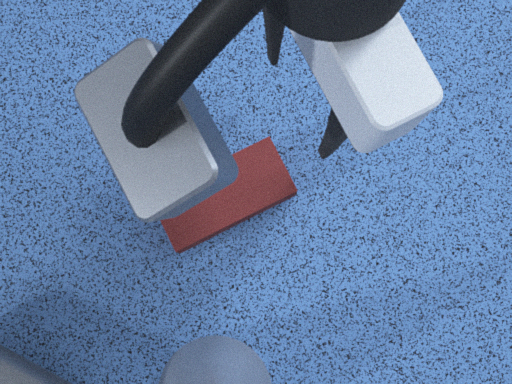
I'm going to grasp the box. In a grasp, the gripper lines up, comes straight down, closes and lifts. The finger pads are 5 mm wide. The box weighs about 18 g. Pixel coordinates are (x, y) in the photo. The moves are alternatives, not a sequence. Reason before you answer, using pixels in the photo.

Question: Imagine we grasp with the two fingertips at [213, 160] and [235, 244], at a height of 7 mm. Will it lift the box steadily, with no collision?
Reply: Way in: clear.
The fingers overlap it by 17 mm from their tips.
Width at the pads: 37 mm
Once gripped, the pads press on it about 10° from head-on.
Weight: about 18 g
Center of mass: [224, 195], 2 mm horizontally from the middle of where it's gripped
The pads can hold that.
Answer: Yes

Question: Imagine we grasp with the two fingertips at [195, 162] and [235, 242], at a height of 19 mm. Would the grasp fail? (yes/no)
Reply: Way in: clear.
The fingers overlap it by 5 mm from their tips.
Width at the pads: 36 mm
Once gripped, the pads press on it head-on.
Weight: about 18 g
Center of mass: [224, 195], 7 mm horizontally from the middle of where it's gripped
The pads can hold that.
Answer: no

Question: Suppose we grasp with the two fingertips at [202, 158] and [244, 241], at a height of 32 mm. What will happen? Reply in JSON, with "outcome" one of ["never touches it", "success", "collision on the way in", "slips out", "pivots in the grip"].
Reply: Way in: clear.
Between the pads: nothing. They close 8 mm short of it.
Answer: {"outcome": "never touches it"}

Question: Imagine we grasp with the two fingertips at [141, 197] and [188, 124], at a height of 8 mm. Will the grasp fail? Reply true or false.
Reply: Way in: clear.
Between the pads: nothing. They close 4 mm to the side of it.
Answer: true

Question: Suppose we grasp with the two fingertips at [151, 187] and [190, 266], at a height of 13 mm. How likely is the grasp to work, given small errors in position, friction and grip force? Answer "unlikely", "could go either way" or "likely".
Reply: Way in: clear.
The fingers overlap it by 10 mm from their tips.
Width at the pads: 36 mm
Once gripped, the pads press on it head-on.
Weight: about 18 g
Center of mass: [224, 195], 37 mm horizontally from the middle of where it's gripped
The pads can hold that.
Answer: likely

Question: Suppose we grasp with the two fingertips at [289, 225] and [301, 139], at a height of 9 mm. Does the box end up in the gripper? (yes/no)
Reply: Way in: clear.
The fingers overlap it by 15 mm from their tips.
They meet a corner or a slope.
That's too steep for friction to hold.
Answer: no

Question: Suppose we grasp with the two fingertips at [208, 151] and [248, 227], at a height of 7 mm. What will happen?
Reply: Way in: clear.
The fingers overlap it by 17 mm from their tips.
Width at the pads: 36 mm
Once gripped, the pads press on it head-on.
Weight: about 18 g
Center of mass: [224, 195], 4 mm horizontally from the middle of where it's gripped
The pads can hold that.
Answer: It's held firmly, and lifts cleanly.

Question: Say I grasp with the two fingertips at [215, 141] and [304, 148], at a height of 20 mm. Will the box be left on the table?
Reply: Way in: clear.
The fingers overlap it by 3 mm from their tips.
They meet a corner or a slope.
That's too steep for friction to hold.
Answer: Yes
